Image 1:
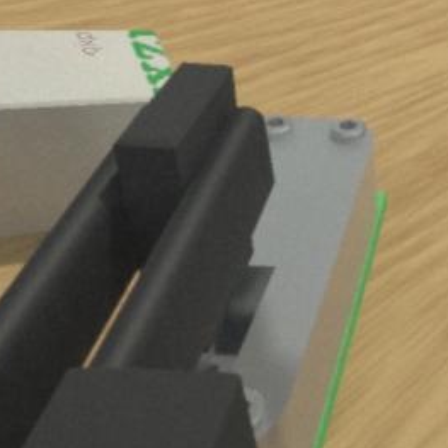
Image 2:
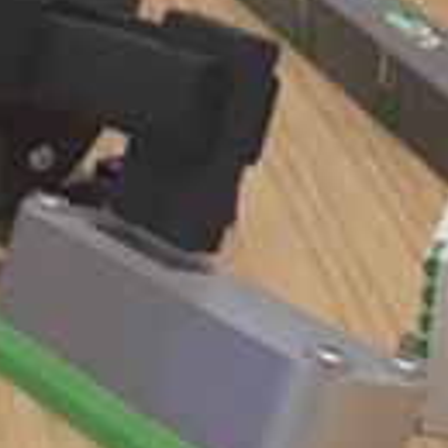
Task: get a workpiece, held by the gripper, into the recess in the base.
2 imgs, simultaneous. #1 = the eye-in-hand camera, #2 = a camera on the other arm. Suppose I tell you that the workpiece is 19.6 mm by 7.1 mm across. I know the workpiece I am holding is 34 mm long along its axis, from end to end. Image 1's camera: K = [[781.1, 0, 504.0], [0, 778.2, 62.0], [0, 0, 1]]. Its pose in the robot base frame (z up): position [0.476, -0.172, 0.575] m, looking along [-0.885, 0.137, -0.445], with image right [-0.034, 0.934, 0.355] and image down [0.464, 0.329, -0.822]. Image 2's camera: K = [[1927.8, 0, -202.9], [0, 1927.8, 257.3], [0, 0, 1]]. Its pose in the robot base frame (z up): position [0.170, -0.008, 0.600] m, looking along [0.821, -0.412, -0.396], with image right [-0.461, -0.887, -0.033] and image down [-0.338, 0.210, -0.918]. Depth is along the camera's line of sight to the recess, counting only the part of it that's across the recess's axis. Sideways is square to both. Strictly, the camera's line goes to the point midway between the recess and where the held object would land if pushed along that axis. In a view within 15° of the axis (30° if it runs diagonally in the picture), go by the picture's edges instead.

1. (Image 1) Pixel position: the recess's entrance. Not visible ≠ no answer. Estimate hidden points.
x=218, y=319
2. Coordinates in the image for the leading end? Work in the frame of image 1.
x=208, y=300
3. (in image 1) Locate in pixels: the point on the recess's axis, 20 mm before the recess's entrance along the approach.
x=196, y=209
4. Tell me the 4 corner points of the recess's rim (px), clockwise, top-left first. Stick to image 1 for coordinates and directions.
x=211, y=263, x=275, y=266, x=225, y=385, x=149, y=381
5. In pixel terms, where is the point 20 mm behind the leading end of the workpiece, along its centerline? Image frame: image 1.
x=191, y=189
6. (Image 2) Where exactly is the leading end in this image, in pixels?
x=161, y=234
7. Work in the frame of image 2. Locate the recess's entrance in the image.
x=147, y=247
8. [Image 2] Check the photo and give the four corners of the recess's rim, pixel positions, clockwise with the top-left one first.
x=80, y=221, x=128, y=228, x=216, y=275, x=167, y=269
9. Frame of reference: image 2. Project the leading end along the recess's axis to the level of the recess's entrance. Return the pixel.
x=156, y=250
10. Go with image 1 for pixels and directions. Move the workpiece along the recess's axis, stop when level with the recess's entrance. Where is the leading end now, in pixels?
x=211, y=314
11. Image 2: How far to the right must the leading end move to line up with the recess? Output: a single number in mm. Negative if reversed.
-1.5
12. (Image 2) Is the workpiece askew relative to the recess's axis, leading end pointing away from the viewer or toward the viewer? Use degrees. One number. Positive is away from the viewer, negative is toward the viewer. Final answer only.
1
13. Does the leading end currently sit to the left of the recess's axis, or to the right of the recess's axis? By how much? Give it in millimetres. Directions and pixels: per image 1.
0.7 mm left
